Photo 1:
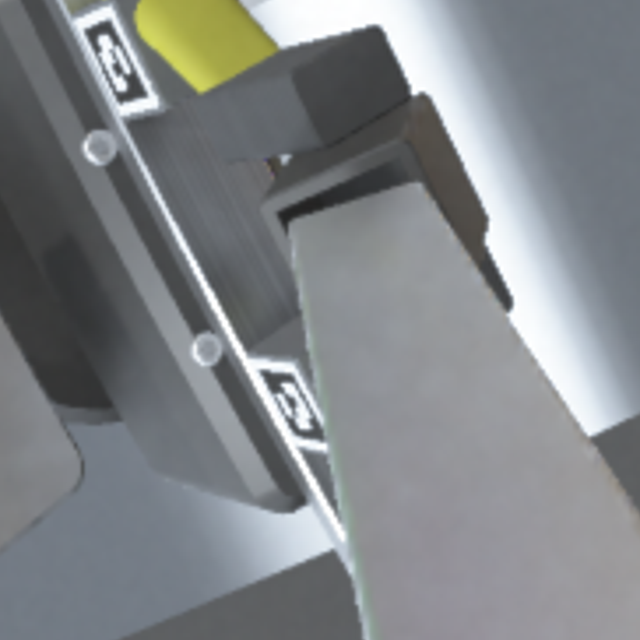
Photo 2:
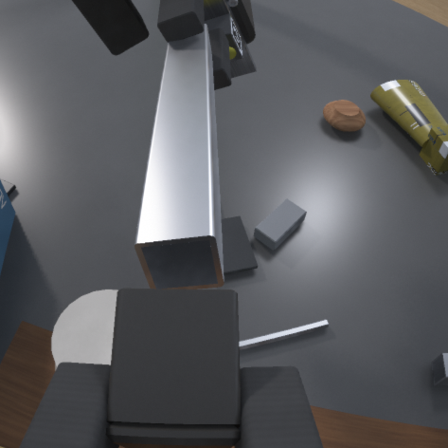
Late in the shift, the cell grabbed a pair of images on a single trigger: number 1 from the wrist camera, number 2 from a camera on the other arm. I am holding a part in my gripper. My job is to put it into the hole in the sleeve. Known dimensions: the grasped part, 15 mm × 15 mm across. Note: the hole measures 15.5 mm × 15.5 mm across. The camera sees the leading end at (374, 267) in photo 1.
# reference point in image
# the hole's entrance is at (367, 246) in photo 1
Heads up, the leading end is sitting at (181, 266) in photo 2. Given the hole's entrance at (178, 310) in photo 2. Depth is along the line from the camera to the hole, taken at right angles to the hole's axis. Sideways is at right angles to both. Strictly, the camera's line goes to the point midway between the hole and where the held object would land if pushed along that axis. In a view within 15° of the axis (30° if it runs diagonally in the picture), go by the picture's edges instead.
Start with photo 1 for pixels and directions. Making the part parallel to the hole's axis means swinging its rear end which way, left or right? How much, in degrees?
Left, 9°
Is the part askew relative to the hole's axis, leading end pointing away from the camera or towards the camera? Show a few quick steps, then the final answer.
Leading end at (374, 267)
50 mm back along its center line: (432, 417)
If it were straight, that would be at (295, 480)
The difference has a component of 100.4 px towards the camera
At about 11.76 px/mm, that's 100.4 / 11.76 = 8.5 mm
Its rear end leans asin(8.5 / 50) = 10° that way, so its leading end points away from the camera
So: Away
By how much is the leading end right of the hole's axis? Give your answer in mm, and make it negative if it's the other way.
1.6
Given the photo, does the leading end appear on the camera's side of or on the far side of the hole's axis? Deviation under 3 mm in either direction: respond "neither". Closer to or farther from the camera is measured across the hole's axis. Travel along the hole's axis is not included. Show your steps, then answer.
Photo 1: leading end at (374, 267), hole at (367, 246)
Photo 2: leading end at (181, 266), hole at (178, 310)
Let g be the gap along the axis, d the offset away from photo 1's camera, and s the offset to the right in photo 1
s ≈ 1.6 mm
In photo 1 it looks 1.8 mm out along the axis: 0.34 g + 0.94 d - 0.01 s = 1.8
In photo 2 it looks 8.4 mm out along the axis: 0.93 g + 0.28 d - 0.24 s = 8.4
Solving: g = 9.9 mm, d = -1.7 mm
So: neither
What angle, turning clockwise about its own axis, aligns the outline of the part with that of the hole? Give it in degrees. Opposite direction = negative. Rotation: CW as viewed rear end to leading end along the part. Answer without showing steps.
-9
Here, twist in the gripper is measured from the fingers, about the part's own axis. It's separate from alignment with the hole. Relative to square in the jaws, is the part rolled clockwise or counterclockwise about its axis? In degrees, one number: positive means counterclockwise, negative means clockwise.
15
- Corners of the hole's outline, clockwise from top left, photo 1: (274, 212), (399, 156), (460, 280), (336, 332)
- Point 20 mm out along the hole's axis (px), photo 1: (341, 309)
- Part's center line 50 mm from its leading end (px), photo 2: (187, 127)
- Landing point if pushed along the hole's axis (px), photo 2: (179, 315)
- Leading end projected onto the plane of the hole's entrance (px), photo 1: (385, 238)
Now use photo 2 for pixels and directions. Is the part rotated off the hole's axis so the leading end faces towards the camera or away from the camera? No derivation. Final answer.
Towards
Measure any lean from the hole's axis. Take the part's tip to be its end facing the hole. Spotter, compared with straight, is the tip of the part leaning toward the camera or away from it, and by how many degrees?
Toward the camera, 13°
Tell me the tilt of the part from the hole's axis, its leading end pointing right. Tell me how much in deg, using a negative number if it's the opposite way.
-1
